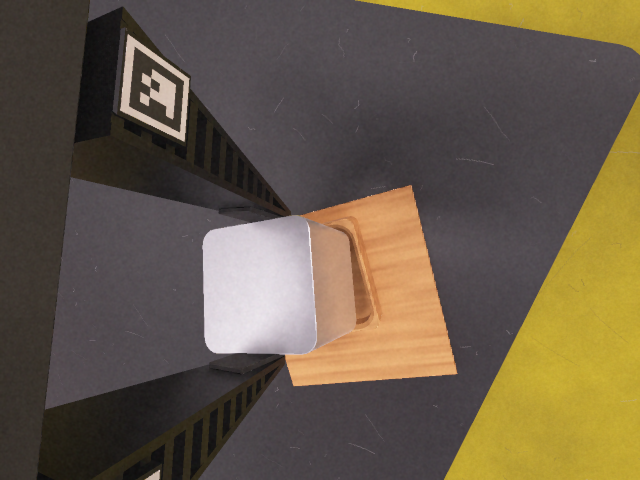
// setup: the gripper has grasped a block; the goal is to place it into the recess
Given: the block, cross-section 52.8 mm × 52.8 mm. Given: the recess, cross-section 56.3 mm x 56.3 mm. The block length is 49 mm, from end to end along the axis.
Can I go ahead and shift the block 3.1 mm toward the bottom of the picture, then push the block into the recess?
Not yet. Tilt the block's back end 7° right and 16° toward the bottom of the picture, pivoting on its leading end. Twist it 5° counterclockwise, as seen from its back end. Then make that move, and guide it straight in.
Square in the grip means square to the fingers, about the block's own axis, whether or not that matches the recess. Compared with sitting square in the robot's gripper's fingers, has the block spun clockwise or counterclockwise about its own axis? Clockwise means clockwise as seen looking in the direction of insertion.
counterclockwise
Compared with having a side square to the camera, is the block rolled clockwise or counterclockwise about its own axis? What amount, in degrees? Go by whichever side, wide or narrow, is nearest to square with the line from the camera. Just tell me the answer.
2° counterclockwise
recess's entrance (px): (313, 284)
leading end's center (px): (306, 283)
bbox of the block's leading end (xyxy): [262, 229, 357, 334]
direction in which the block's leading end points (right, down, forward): [0.40, 0.10, 0.91]
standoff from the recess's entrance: 9.2 mm
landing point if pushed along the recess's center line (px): (311, 278)
